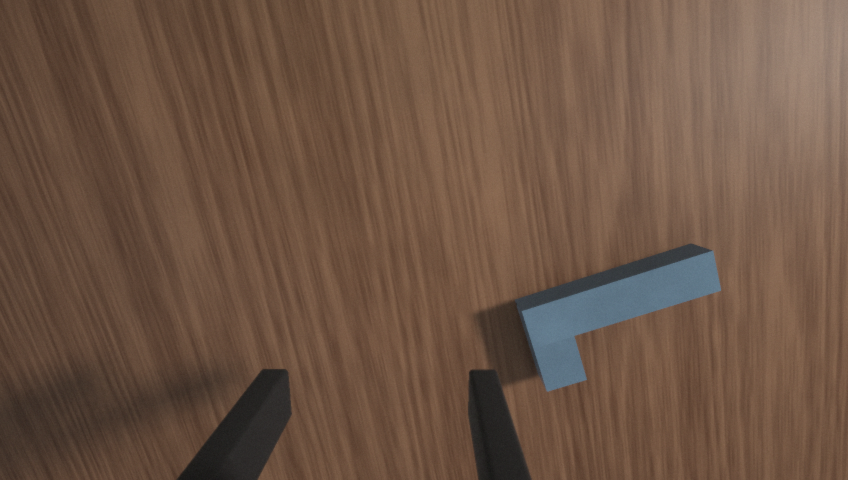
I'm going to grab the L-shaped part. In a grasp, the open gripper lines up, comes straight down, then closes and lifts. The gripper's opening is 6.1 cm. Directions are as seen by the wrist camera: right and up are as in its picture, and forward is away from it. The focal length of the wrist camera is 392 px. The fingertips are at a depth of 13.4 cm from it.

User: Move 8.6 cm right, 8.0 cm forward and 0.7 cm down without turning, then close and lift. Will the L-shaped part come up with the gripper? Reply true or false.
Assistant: true

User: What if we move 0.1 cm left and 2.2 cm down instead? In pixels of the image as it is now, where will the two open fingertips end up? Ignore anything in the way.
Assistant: [288, 458] and [466, 459]

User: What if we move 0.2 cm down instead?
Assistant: [290, 399] and [468, 399]
